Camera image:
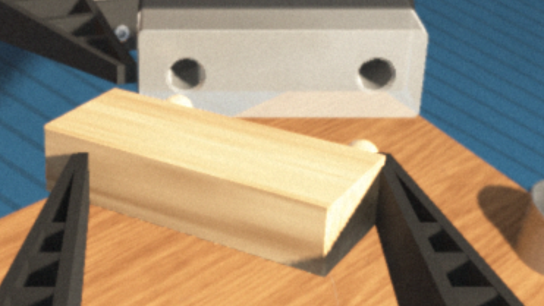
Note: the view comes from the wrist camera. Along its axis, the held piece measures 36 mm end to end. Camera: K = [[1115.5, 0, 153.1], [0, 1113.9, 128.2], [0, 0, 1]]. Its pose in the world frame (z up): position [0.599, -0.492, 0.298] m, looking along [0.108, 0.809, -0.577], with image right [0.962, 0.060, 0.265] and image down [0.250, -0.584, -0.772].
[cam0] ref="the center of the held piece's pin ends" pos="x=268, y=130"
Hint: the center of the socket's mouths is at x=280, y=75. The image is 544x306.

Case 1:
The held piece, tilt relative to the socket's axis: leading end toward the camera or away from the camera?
away

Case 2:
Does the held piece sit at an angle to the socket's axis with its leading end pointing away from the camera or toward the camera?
away

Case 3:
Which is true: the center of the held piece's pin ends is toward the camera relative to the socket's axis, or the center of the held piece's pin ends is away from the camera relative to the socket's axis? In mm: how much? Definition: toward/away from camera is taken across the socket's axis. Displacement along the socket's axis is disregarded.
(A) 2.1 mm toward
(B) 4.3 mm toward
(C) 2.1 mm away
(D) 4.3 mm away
C

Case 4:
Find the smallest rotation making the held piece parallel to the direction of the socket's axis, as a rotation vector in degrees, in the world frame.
[-5, 5, 32]

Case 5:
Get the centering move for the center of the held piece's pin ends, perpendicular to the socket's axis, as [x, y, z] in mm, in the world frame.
[3.3, 0.8, 4.3]

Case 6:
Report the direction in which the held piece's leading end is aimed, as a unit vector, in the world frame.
[0.52, 0.85, -0.06]

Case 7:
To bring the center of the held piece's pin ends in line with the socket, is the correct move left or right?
right

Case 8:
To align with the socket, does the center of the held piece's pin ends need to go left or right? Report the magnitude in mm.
right, 5.0 mm

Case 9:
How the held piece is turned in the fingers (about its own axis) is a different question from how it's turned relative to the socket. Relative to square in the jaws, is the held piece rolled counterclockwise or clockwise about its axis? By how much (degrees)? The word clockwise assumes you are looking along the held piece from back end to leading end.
clockwise, 1.2°

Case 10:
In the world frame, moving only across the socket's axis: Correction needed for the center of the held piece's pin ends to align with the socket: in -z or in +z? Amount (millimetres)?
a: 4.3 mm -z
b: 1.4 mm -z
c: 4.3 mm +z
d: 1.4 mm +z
c

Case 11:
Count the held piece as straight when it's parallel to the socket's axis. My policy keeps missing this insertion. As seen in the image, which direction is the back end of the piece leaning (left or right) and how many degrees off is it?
Left, 30.2 degrees

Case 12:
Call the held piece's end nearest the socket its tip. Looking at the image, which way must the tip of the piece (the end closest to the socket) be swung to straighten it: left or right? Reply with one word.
left

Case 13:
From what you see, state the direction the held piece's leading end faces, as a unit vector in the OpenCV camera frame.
[0.53, -0.33, 0.78]

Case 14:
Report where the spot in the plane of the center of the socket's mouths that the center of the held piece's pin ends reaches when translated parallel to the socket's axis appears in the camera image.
x=259, y=89
